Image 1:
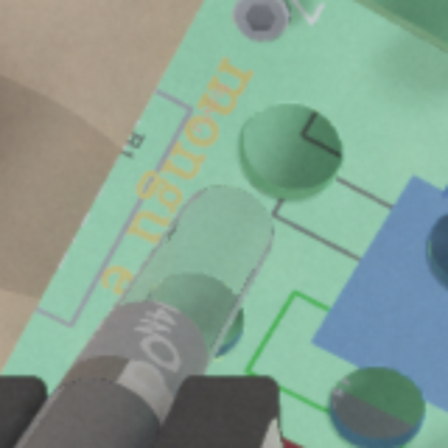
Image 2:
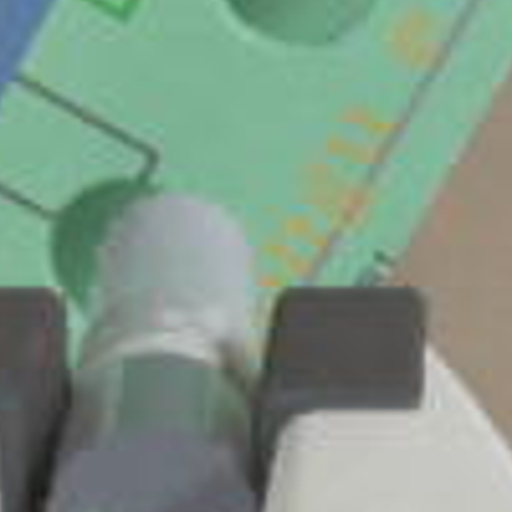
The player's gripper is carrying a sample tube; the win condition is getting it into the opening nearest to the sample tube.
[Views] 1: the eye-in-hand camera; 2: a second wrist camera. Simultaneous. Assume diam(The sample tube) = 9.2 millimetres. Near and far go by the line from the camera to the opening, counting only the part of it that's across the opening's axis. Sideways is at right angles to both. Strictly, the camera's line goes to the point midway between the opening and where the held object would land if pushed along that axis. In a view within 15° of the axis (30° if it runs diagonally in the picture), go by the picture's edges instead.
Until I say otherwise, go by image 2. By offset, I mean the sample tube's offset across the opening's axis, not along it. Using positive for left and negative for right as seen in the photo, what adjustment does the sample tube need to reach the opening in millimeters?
+4.3 mm
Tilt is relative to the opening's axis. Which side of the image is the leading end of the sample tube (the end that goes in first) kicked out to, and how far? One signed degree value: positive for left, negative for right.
4.4°
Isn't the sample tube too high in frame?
Yes
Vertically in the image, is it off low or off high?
High
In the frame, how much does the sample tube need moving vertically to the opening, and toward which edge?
2.5 mm, toward the bottom edge
